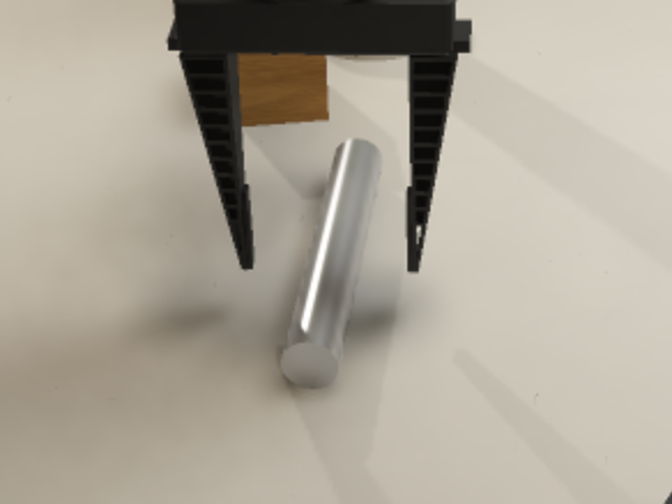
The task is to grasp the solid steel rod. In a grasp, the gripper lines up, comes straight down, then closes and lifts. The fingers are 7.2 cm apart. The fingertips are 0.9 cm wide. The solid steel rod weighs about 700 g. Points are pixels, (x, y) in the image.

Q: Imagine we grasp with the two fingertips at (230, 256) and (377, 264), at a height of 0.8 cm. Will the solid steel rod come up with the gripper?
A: Yes
